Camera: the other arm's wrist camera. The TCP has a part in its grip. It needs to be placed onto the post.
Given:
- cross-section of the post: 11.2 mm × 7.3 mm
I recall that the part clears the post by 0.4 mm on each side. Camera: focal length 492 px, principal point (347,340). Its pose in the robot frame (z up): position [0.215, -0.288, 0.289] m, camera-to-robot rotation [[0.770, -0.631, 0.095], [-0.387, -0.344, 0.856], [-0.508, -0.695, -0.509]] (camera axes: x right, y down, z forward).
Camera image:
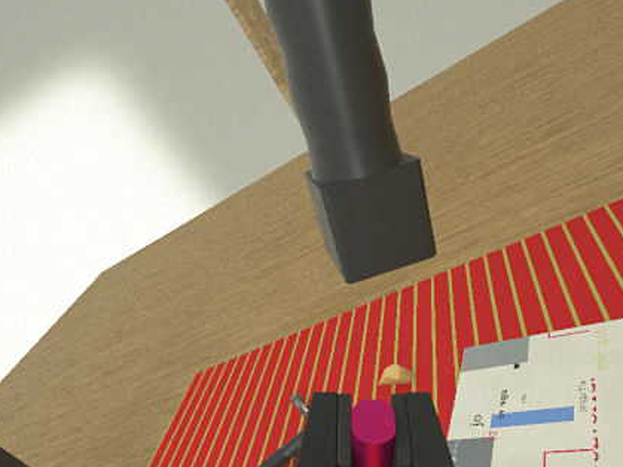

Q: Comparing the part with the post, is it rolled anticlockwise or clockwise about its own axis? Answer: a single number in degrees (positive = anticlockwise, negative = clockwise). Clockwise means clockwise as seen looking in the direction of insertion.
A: +12

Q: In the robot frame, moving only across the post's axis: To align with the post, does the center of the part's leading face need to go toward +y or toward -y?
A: -y

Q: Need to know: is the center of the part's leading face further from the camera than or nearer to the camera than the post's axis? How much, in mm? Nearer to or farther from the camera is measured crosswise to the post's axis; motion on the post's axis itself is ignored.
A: 3 mm further

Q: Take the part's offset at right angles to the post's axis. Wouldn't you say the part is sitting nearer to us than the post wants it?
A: No

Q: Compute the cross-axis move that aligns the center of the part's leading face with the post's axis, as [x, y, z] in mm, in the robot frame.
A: [-1.1, -2.5, 0.1]

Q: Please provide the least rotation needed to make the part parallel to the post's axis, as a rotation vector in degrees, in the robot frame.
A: [9, 12, -3]

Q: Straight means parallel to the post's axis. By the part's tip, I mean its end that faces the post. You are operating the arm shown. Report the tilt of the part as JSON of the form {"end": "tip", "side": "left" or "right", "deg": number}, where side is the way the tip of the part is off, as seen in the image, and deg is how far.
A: {"end": "tip", "side": "right", "deg": 15}

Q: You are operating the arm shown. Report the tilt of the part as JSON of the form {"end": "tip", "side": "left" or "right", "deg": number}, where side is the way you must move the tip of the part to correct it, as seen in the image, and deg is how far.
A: {"end": "tip", "side": "left", "deg": 15}

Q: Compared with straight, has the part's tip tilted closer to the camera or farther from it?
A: Closer to the camera.
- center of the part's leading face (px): (377,253)
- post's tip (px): (373,420)
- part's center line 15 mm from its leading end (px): (351,144)
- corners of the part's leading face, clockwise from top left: (326,251), (401,227), (439,256), (347,286)
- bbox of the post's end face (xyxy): [351, 399, 395, 443]
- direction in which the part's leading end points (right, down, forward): [0.25, 0.85, 0.47]
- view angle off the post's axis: 48°
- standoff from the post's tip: 29 mm
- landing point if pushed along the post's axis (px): (371,409)
